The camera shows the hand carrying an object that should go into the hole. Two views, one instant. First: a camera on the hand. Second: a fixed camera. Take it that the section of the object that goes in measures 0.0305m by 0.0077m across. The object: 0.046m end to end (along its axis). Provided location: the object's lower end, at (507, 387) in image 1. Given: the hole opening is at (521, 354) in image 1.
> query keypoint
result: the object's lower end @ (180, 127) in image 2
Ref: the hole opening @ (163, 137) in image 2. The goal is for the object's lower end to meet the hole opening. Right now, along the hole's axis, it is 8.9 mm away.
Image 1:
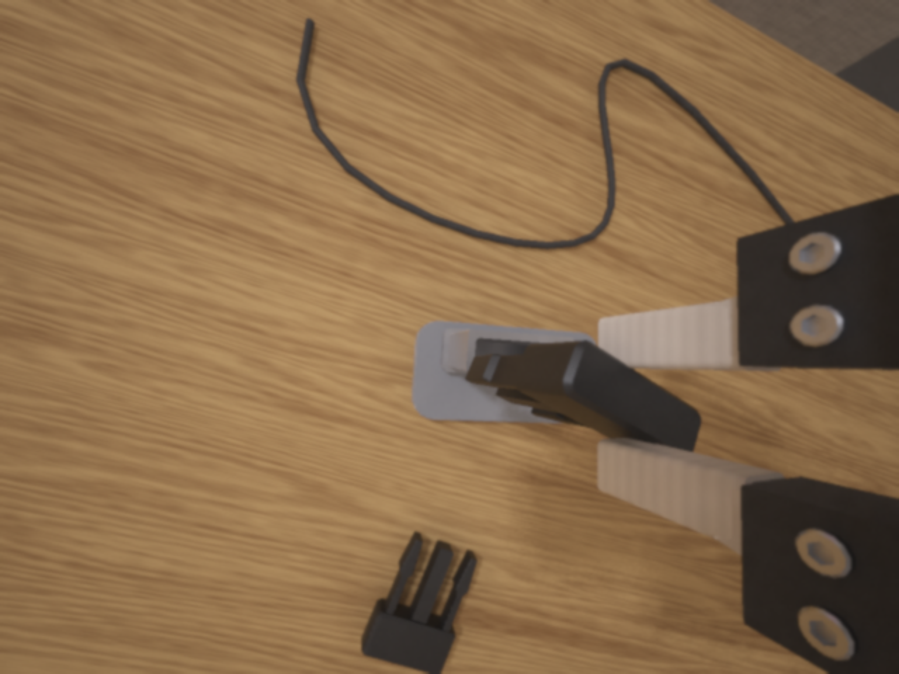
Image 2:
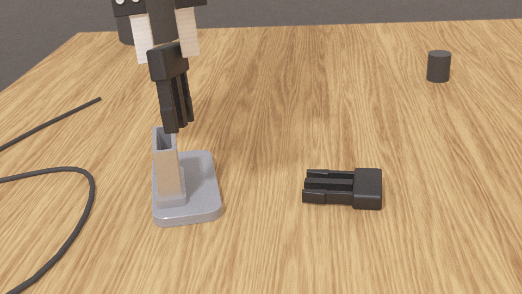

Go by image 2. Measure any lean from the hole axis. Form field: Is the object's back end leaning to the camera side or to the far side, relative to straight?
The back end leans 11° to the far side.

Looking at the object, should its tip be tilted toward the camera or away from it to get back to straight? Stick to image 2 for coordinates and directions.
away

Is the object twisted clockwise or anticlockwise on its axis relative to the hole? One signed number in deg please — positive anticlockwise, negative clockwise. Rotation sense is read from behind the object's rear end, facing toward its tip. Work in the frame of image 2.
-22

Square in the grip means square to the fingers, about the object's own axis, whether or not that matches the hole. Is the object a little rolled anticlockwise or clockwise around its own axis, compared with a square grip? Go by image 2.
clockwise

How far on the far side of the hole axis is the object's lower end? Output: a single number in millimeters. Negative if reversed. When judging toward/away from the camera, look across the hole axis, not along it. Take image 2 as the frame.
-8

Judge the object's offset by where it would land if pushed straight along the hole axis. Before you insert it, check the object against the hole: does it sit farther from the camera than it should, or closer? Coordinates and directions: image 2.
Closer

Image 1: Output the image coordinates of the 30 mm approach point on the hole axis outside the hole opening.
(569, 355)

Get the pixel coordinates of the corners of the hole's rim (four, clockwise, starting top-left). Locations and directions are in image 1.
(475, 337), (566, 344), (565, 369), (474, 364)

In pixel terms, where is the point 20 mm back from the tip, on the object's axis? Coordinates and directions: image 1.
(550, 392)

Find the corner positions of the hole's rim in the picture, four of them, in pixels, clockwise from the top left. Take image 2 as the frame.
(156, 127), (170, 126), (171, 148), (156, 150)

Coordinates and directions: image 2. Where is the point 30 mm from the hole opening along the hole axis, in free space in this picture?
(156, 89)

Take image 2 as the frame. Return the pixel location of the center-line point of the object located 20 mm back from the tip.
(174, 92)

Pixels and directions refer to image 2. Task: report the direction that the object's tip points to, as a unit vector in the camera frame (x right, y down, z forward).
[0.13, 0.95, 0.27]

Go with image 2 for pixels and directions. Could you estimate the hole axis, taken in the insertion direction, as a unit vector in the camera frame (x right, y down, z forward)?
[0.05, 0.89, 0.45]

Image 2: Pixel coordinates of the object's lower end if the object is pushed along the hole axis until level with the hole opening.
(181, 141)

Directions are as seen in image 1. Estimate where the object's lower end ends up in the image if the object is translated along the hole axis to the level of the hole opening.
(497, 384)
